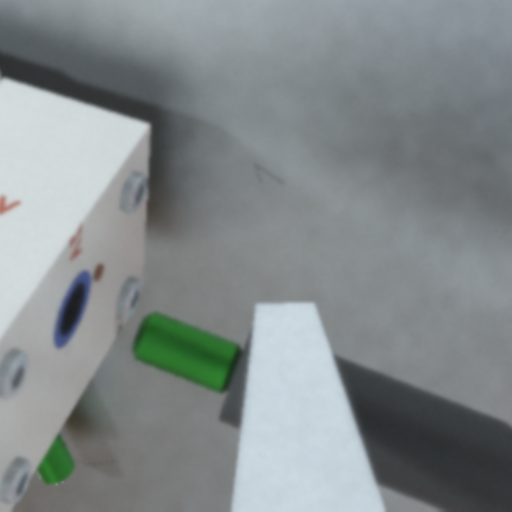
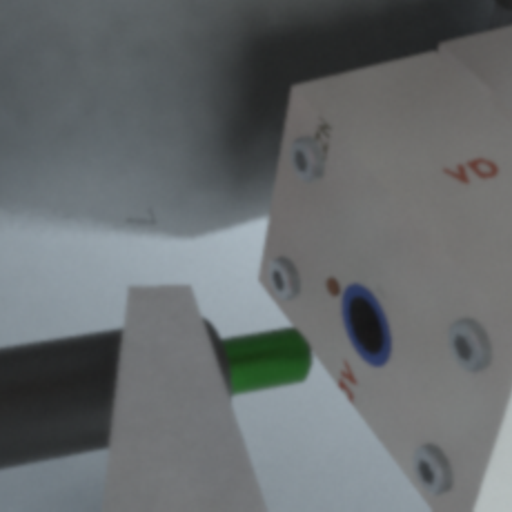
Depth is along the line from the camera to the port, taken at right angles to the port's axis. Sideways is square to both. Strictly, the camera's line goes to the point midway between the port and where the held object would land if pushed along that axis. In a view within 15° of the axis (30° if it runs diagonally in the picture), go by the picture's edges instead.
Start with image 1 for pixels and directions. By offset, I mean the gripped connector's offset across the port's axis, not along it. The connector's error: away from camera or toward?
Toward the camera.
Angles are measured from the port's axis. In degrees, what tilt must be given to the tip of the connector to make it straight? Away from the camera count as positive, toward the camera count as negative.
+8°
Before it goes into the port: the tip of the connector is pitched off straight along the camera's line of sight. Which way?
Toward the lens
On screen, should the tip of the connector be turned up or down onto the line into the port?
down
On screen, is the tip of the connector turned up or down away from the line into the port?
up
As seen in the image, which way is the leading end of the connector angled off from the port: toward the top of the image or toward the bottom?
top
